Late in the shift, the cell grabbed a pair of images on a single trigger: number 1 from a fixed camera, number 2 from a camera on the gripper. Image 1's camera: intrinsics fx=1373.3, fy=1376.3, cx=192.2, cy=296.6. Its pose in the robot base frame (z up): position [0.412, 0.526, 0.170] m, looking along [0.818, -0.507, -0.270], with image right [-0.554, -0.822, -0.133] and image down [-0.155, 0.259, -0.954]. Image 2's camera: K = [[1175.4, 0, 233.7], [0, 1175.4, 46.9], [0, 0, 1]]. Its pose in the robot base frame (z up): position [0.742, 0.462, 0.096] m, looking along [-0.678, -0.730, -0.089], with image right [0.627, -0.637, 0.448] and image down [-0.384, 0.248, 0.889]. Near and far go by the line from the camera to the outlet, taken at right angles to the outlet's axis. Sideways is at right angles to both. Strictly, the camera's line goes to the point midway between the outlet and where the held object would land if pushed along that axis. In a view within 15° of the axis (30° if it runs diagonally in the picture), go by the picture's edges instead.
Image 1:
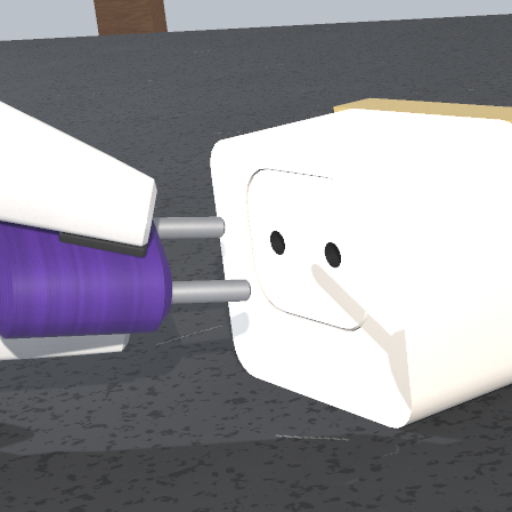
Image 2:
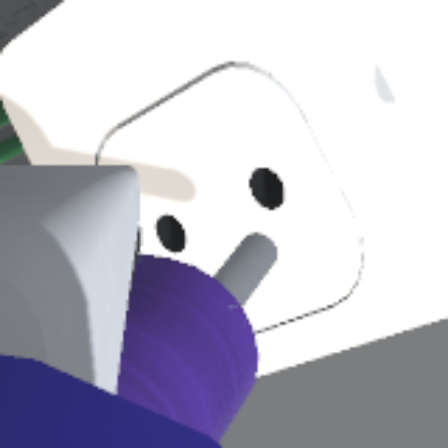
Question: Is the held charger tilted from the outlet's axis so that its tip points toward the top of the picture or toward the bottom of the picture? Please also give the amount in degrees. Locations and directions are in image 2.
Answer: Up, 11°
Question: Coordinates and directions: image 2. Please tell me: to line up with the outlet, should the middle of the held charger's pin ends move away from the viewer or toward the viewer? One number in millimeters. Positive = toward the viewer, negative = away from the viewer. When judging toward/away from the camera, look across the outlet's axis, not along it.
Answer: -6
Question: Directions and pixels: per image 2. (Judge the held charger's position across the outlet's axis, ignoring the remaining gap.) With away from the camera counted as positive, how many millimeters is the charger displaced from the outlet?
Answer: -6 mm
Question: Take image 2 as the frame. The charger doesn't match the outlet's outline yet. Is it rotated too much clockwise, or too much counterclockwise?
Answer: It's rotated too much clockwise.
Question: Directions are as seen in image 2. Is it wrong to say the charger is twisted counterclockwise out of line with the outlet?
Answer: Yes
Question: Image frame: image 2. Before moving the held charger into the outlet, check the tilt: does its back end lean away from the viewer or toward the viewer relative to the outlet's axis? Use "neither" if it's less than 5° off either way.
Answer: Toward
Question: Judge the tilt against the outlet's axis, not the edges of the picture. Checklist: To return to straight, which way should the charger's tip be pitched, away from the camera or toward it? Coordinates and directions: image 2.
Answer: The tip should be pitched 13° toward the camera.
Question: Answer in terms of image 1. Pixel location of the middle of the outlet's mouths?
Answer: (304, 248)
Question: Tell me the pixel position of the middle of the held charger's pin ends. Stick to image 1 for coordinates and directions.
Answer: (234, 257)
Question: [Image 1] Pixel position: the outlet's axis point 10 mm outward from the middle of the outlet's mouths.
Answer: (265, 260)
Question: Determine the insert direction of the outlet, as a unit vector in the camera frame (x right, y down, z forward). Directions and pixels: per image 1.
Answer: [0.84, -0.25, 0.49]
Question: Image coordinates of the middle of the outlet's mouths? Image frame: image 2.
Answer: (217, 212)
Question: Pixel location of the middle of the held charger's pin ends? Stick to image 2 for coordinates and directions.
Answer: (182, 236)
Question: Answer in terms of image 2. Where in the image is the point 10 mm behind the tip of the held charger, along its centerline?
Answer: (144, 278)
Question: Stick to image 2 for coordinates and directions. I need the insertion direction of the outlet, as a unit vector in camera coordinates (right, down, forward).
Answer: [0.62, -0.24, 0.75]
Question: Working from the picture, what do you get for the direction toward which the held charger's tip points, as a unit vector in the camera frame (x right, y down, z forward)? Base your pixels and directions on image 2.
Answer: [0.37, -0.30, 0.88]
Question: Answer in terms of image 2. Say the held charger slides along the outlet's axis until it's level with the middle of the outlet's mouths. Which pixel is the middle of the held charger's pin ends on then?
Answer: (252, 198)
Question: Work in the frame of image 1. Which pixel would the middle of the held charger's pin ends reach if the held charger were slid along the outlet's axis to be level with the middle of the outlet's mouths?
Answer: (285, 243)
